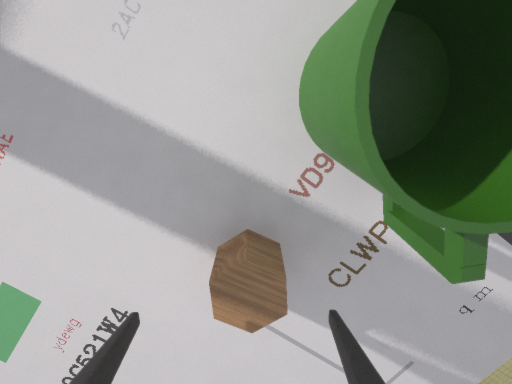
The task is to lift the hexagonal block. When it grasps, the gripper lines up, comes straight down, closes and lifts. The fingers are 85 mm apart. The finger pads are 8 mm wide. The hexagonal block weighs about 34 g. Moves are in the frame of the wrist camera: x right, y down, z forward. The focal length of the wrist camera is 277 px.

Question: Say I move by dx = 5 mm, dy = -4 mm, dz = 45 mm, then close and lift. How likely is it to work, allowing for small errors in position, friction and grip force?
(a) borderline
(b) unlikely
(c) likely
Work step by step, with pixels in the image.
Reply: Open fingertips: [178, 277] and [317, 275]
Their height above the table: 19 mm
Way in: clear.
The fingers overlap it by 19 mm from their tips.
Width at the pads: 41 mm
Once gripped, the pads press on it head-on.
Weight: about 34 g
Center of mass: [249, 277], 2 mm horizontally from the middle of where it's gripped
The pads can hold that.
Answer: c

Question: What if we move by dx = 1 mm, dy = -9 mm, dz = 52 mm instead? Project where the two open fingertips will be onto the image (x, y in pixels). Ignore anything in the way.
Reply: [175, 266] and [309, 264]

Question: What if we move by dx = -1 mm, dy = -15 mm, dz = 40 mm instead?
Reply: [166, 262] and [309, 260]

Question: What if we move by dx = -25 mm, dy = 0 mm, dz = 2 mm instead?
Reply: [87, 315] and [273, 313]

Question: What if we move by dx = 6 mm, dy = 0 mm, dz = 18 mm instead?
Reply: [166, 301] and [331, 299]

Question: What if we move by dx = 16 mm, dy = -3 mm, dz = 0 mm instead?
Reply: [175, 310] and [364, 308]
